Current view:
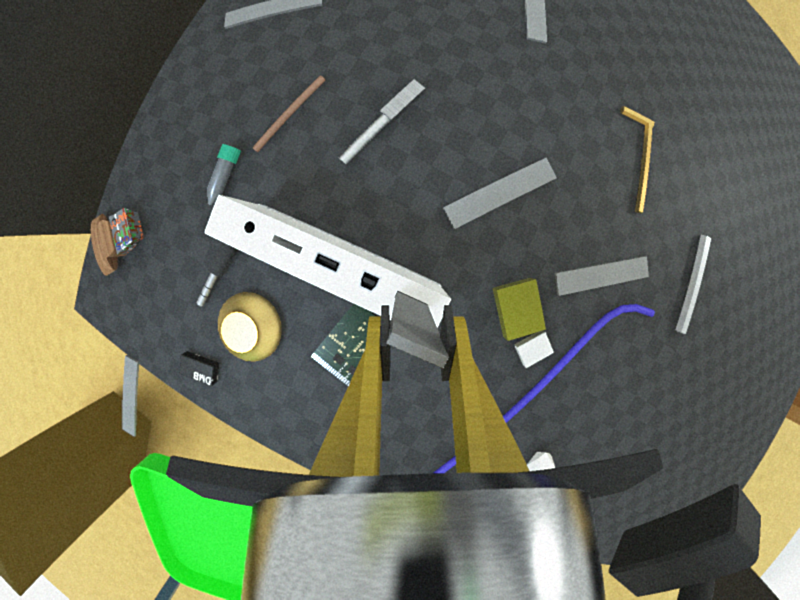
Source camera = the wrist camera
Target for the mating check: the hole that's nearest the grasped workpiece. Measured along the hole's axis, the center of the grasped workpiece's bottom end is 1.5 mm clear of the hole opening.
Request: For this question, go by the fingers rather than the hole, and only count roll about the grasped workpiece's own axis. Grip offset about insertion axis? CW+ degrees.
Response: +25°
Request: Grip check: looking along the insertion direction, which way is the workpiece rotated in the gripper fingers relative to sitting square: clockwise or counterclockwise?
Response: Clockwise
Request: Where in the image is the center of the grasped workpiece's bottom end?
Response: (411,301)
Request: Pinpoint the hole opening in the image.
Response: (411,301)
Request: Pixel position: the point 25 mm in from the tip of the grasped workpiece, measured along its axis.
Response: (412,310)
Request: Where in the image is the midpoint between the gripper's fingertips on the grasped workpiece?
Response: (415,325)
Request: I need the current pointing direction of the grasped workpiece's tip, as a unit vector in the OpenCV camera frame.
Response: [0.01, -0.14, 0.99]
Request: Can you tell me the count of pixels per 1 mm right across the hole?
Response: 2.0
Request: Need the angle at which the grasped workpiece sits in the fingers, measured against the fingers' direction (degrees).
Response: 38
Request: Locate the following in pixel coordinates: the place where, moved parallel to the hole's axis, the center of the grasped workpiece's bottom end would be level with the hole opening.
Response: (411,301)
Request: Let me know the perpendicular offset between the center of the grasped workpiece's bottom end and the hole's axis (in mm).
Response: 0.1
